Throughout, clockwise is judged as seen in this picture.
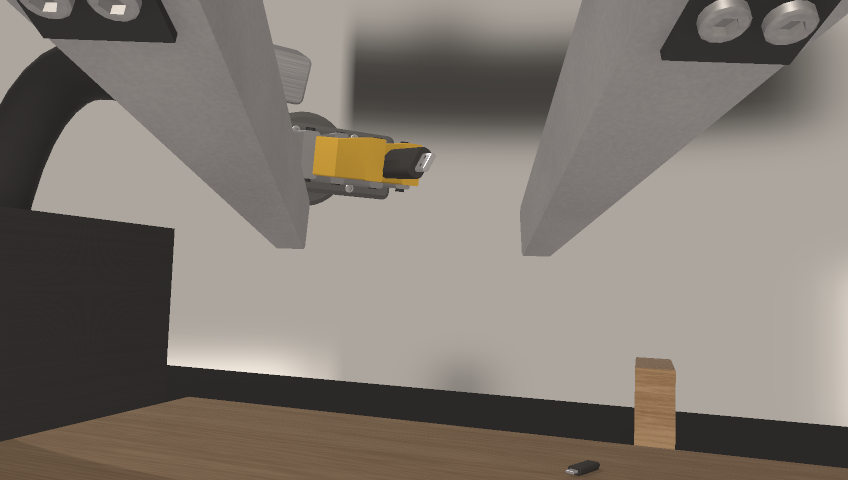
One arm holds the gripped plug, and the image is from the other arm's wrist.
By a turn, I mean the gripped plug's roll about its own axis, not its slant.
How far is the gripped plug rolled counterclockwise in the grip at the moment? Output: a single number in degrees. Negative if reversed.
-25.5
